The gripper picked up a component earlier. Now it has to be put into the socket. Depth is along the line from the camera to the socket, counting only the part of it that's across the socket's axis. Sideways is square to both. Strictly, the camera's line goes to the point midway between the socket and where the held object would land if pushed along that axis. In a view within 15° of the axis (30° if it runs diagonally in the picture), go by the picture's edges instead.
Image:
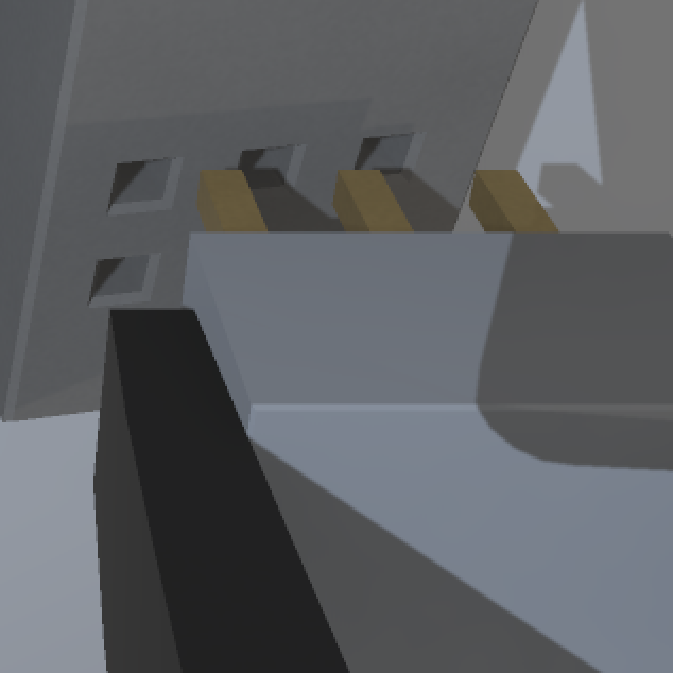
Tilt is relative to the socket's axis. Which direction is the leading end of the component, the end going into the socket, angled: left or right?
right

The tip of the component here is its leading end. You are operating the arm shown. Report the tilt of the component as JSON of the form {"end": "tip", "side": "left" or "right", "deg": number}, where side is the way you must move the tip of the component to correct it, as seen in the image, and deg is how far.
{"end": "tip", "side": "left", "deg": 4}

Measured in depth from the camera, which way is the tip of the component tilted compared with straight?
Away from the camera

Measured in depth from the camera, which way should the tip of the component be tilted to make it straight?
Toward the camera

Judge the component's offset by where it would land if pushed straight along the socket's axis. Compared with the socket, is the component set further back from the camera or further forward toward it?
Further forward

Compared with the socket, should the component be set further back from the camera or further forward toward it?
Further back

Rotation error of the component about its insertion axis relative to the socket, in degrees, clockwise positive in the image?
-2

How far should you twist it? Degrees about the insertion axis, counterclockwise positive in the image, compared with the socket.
-2

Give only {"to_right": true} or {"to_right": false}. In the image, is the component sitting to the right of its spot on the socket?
{"to_right": true}
